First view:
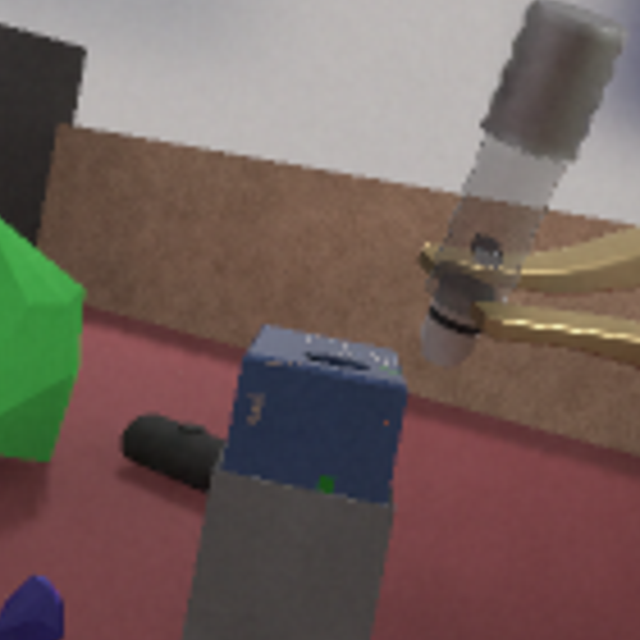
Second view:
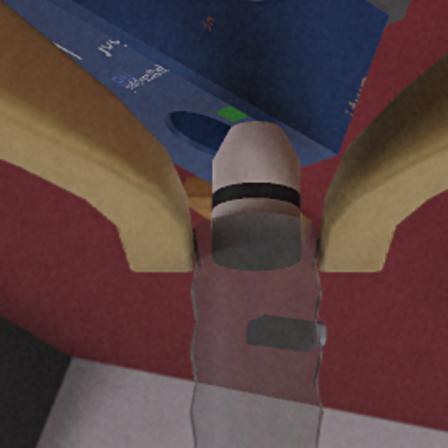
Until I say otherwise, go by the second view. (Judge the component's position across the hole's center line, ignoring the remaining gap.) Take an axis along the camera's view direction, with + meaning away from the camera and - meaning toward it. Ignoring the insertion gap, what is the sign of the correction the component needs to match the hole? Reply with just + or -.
+

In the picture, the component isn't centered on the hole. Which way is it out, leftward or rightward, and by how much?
Rightward, 5.0 mm

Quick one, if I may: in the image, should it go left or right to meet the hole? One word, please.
left

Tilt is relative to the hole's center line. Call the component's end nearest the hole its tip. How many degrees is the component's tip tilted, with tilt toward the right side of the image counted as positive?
-20°

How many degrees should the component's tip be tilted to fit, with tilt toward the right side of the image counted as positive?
20°
